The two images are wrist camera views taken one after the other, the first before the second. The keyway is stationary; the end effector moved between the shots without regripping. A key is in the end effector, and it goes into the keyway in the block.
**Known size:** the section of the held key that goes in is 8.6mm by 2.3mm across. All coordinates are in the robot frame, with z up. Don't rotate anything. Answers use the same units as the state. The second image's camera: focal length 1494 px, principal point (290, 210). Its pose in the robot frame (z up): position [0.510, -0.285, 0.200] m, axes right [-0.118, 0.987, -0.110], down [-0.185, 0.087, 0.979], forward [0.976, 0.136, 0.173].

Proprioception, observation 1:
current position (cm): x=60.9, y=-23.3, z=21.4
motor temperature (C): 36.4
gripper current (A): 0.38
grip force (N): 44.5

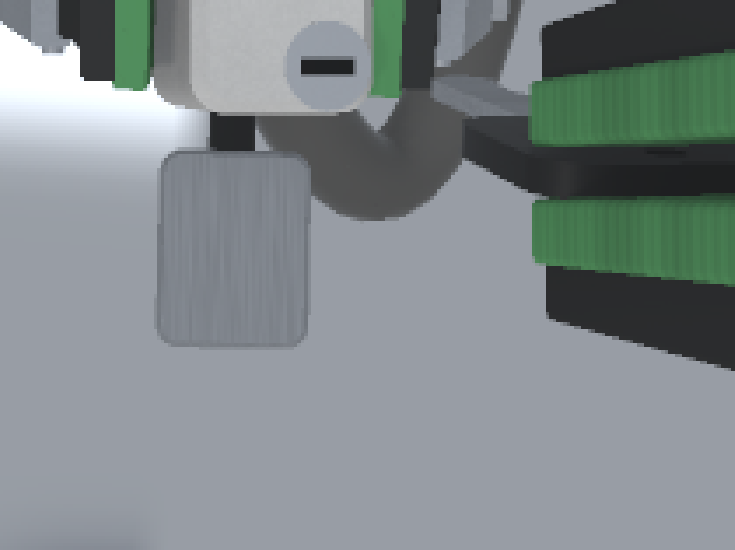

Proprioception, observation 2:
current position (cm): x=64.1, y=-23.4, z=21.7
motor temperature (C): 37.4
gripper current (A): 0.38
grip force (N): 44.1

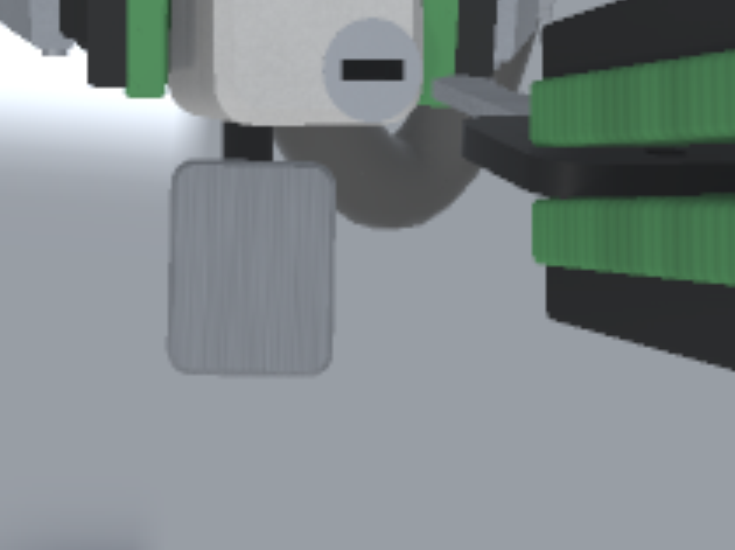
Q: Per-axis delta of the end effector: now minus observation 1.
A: x=3.2, y=-0.1, z=0.3
